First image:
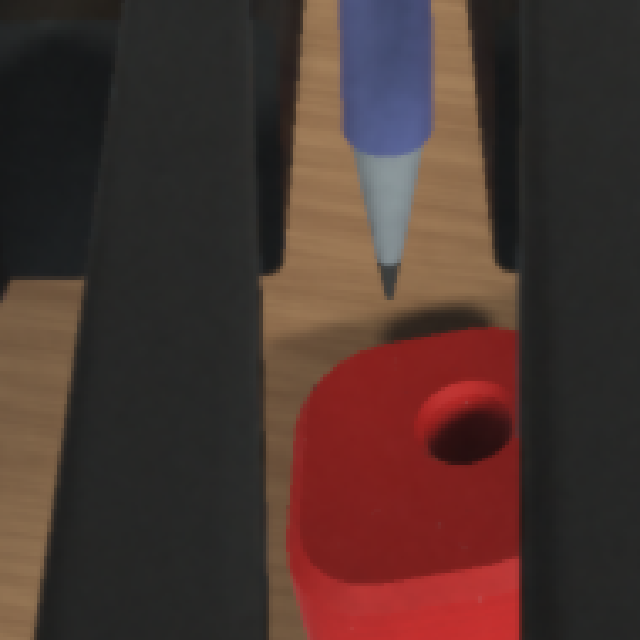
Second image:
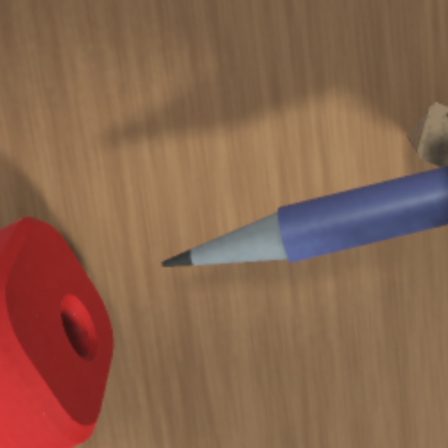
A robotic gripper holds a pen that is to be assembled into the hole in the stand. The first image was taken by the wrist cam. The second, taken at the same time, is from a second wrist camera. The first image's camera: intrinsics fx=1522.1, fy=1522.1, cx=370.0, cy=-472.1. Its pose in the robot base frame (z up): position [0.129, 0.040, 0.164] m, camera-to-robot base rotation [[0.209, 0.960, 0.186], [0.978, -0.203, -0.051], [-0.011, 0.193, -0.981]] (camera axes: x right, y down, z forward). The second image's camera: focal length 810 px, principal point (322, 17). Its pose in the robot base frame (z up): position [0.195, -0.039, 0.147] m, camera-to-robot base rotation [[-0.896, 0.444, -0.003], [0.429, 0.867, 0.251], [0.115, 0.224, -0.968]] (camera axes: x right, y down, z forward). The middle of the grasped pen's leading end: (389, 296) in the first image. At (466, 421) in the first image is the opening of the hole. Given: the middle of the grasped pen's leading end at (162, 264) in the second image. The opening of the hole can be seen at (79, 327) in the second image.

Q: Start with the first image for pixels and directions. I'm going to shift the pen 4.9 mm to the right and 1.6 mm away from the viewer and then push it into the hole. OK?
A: No. Tilt the pen's rear end 10° to the left and 7° away from the viewer, pivoting on its leading end. Then make that move, and guide it straight in.
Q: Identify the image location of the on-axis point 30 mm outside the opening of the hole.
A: (409, 175)
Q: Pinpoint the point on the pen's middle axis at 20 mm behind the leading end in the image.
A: (387, 133)
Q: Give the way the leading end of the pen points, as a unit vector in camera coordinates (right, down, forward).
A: [0.02, 0.96, 0.28]
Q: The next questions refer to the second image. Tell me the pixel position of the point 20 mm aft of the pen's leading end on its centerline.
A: (280, 235)
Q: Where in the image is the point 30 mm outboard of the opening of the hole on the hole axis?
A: (239, 247)
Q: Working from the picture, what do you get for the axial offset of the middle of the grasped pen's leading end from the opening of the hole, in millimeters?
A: 18.3 mm
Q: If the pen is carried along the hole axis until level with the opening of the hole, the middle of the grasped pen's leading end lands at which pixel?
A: (62, 313)
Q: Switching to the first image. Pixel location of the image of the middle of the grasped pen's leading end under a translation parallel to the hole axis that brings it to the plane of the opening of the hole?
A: (425, 445)
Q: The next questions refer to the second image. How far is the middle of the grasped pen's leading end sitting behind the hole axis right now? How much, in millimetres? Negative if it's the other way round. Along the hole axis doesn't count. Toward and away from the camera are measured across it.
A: -4.1
